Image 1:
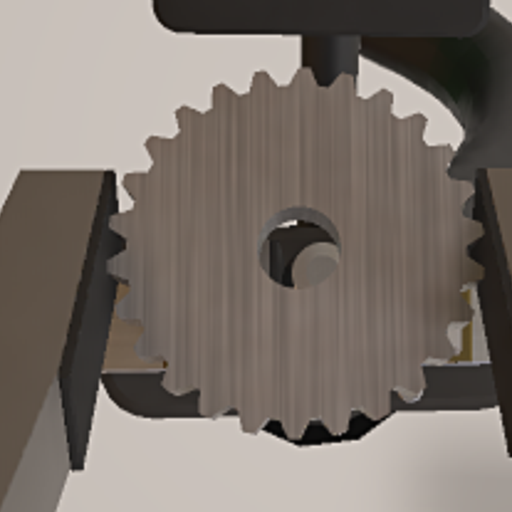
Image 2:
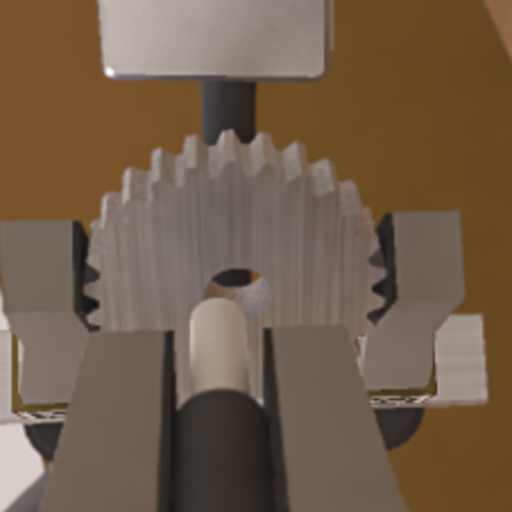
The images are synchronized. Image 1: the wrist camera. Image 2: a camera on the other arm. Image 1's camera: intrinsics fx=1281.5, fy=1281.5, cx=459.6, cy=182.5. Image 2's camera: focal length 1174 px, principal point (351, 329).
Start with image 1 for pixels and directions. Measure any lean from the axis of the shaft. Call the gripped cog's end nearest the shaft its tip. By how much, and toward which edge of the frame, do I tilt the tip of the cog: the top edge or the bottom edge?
4° toward the top edge
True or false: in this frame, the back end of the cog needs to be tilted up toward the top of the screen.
False
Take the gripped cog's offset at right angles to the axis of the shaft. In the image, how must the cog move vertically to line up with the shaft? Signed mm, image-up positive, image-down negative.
-1.1 mm
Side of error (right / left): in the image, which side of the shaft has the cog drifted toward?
Left
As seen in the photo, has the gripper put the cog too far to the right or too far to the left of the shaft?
It has put it too far to the left.
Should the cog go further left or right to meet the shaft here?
right
